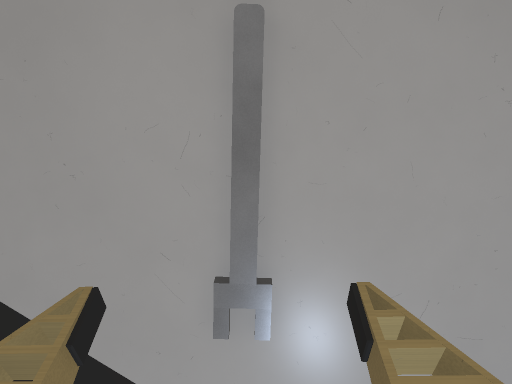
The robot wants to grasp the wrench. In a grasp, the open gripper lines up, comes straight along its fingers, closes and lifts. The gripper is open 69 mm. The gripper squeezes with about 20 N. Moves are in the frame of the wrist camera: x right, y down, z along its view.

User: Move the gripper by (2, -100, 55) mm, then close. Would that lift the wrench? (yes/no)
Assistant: no

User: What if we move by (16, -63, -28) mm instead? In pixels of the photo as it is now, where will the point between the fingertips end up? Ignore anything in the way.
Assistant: (293, 25)

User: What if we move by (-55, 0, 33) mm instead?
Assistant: (84, 269)
